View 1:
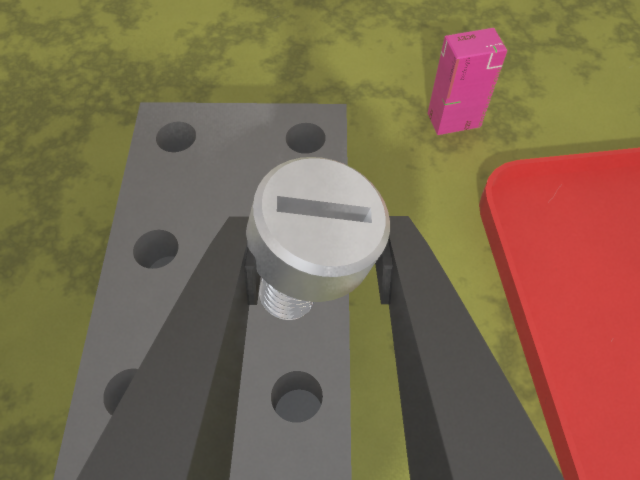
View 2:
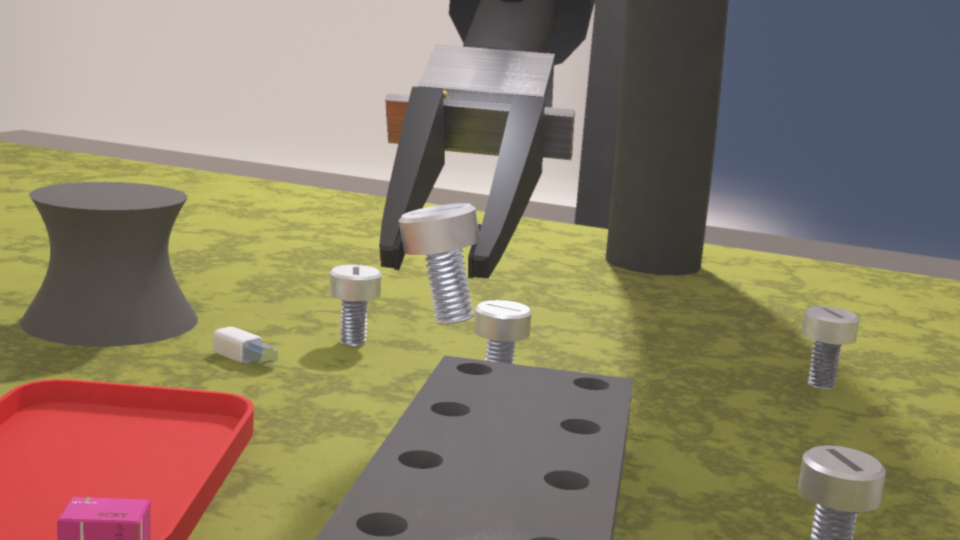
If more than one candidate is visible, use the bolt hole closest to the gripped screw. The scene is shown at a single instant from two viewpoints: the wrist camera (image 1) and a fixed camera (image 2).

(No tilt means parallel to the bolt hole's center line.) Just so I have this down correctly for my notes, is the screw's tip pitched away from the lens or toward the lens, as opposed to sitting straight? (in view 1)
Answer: Away

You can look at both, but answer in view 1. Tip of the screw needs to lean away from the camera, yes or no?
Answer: No

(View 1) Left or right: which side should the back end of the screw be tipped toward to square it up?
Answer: Left

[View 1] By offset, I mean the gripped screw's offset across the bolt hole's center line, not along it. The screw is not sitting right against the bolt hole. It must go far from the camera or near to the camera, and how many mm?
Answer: Near to the camera, by 15.5 mm.

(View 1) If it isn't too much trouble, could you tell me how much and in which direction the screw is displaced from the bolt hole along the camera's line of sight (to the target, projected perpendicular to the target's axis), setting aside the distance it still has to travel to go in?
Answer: 15.5 mm away from the camera
